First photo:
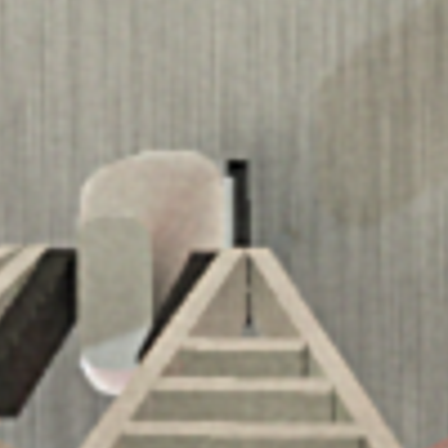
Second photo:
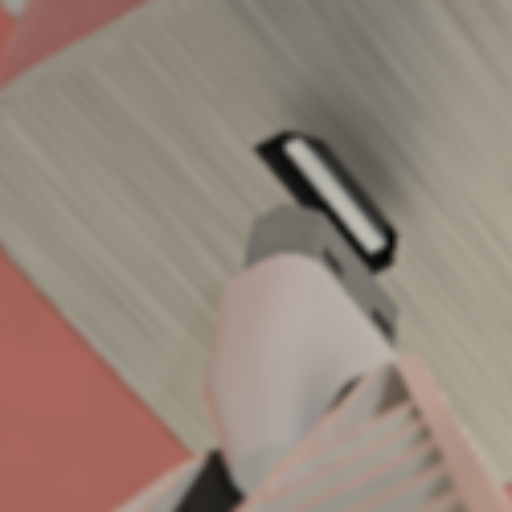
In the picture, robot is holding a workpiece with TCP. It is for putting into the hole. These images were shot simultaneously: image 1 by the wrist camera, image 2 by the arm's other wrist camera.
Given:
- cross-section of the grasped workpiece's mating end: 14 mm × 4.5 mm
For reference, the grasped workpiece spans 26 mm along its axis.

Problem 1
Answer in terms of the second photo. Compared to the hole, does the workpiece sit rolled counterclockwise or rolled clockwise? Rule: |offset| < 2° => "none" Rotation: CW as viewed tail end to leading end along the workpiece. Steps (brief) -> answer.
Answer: Across its leading end, its midline runs from [310, 285] to [361, 259]
Matched to the hole, that would run from [310, 286] to [361, 259]
So it's rolled about 0°
Answer: none
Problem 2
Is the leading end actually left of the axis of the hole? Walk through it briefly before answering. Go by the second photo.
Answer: Leading end at [335, 272], hole at [334, 202]
Gap along the axis ≈ 8.2 mm
Pushed straight in, it lands at [343, 212]
Its miss has a component of 10.5 px right
Scale that way ≈ 13.4 px/mm
Offset = 10.5 / 13.4 = 0.8 mm
Answer: No
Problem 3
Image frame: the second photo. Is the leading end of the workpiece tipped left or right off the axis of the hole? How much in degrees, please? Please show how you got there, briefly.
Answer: Leading end at [335, 272]
10 mm back along its center line: [324, 354]
If it were straight, that would be at [324, 353]
The difference has a component of 0.3 px left
At about 14.72 px/mm, that's 0.3 / 14.72 = 0.0 mm
Its tail end leans asin(0.0 / 10) = 0° that way
Answer: 0°
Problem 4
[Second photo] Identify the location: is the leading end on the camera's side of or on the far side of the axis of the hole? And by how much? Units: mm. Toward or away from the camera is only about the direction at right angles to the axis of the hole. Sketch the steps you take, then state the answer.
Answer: The second photo: leading end at [335, 272], hole at [334, 202]
The first photo: leading end at [199, 242], hole at [221, 242]
Let g be the gap along the axis, d the offset away from the second photo's camera, and s the offset to the right in the second photo
s ≈ 0.8 mm
In the second photo it looks 5.1 mm out along the axis: 0.54 g + 0.84 d = 5.1
In the first photo it looks 1.5 mm out along the axis: 0.25 g - 0.93 d + 0.28 s = 1.5
Solving: g = 8.2 mm, d = 0.8 mm
Answer: Far side, 0.8 mm
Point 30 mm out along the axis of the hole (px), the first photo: [130, 299]
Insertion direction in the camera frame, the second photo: [-0.10, -0.55, 0.83]
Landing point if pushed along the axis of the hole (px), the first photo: [220, 229]
